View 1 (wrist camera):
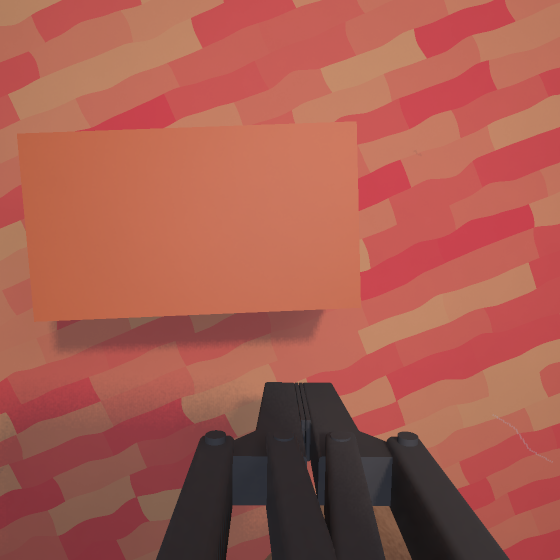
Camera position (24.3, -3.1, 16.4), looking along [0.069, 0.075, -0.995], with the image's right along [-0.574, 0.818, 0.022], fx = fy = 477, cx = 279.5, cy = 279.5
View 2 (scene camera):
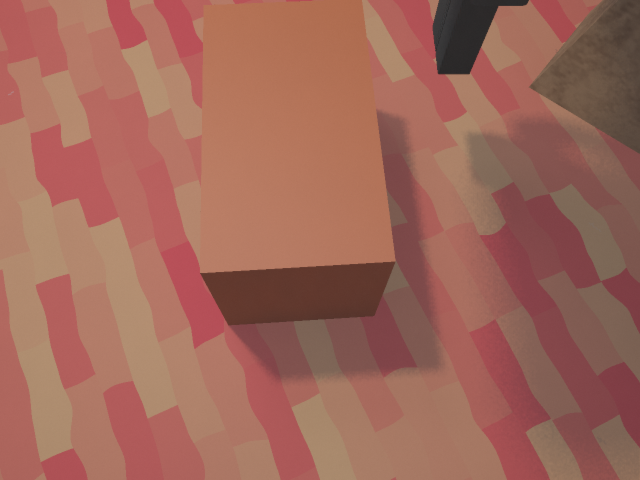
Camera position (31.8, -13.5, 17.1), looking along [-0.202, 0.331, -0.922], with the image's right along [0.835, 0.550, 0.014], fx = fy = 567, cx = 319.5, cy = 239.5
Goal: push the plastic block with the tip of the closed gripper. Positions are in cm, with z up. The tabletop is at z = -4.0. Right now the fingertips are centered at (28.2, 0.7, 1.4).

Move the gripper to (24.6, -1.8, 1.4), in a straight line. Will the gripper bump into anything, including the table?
Yes

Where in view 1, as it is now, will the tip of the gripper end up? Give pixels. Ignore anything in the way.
(299, 264)

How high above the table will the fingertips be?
5.4 cm

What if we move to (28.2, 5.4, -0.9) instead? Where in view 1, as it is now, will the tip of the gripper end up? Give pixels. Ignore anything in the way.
(396, 446)
